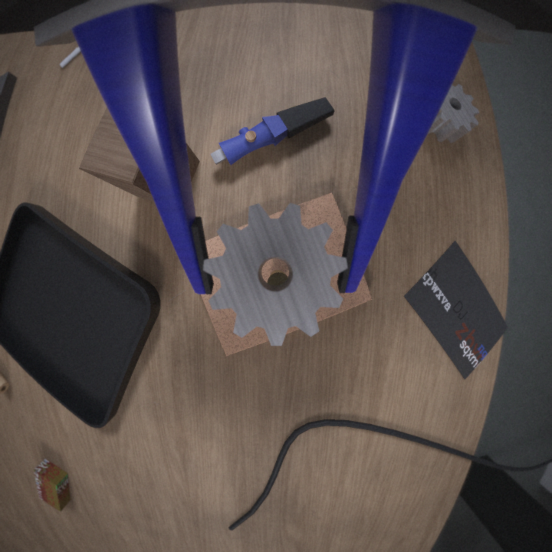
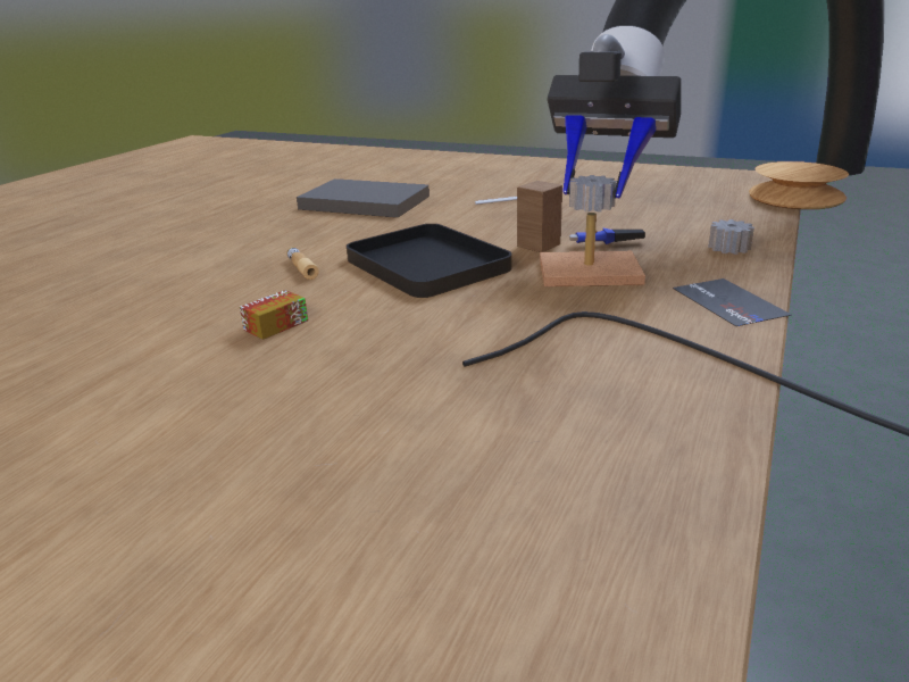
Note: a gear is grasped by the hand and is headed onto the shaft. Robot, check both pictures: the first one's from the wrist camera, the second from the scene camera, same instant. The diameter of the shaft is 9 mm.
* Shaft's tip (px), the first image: [278, 284]
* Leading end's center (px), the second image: [591, 205]
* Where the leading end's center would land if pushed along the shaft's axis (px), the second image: [591, 212]
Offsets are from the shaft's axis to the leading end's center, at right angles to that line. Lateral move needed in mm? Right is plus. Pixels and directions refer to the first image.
1 mm
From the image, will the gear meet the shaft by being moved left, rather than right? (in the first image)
No
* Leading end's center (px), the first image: [275, 272]
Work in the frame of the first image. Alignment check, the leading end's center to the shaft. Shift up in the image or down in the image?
Down
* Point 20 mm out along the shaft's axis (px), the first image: [279, 288]
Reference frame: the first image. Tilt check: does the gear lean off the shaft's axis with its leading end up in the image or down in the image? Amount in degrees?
0°
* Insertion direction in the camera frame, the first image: [-0.02, -0.05, 1.00]
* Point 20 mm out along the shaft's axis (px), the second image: [592, 192]
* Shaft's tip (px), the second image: [591, 213]
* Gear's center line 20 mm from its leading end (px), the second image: [593, 183]
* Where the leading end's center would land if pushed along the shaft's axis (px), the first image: [275, 271]
